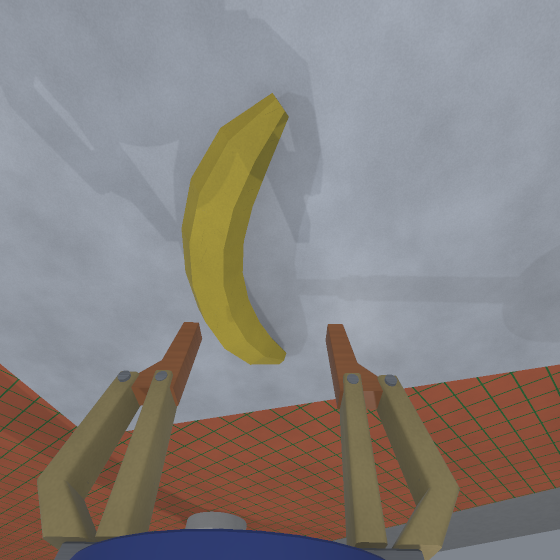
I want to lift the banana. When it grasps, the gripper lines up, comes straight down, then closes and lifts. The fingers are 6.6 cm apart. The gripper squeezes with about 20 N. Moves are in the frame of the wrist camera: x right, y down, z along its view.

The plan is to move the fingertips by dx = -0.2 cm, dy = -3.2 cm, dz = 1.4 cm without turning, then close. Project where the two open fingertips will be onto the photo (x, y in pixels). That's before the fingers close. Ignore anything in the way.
[205, 271] and [319, 272]

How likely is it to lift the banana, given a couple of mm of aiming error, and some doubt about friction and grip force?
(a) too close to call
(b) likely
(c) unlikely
c
